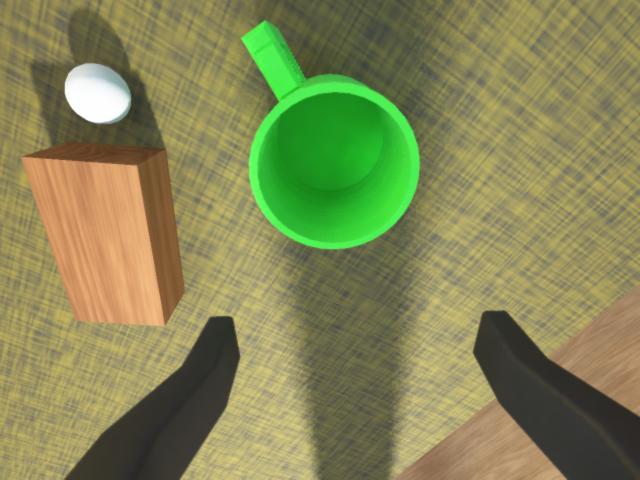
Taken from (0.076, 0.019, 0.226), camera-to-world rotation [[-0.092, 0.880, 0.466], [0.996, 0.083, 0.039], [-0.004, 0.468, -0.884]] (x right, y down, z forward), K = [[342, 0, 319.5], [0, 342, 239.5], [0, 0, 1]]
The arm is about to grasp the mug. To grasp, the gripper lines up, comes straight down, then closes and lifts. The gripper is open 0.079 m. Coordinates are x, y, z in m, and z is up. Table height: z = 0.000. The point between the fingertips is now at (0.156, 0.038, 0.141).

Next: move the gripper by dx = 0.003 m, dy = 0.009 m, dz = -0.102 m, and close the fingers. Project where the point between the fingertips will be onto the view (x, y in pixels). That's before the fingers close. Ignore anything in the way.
(355, 218)

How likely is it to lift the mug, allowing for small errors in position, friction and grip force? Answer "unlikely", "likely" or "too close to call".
unlikely

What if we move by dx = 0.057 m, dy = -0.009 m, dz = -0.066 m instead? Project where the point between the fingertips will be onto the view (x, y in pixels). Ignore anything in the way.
(317, 326)

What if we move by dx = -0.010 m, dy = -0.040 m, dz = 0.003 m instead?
(230, 311)

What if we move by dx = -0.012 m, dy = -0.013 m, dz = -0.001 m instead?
(321, 301)

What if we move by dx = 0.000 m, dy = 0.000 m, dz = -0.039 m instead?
(348, 270)

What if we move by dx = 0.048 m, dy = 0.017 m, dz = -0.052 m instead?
(367, 336)

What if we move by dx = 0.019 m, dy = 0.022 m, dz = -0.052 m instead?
(386, 292)

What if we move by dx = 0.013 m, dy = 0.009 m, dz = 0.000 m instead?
(376, 366)
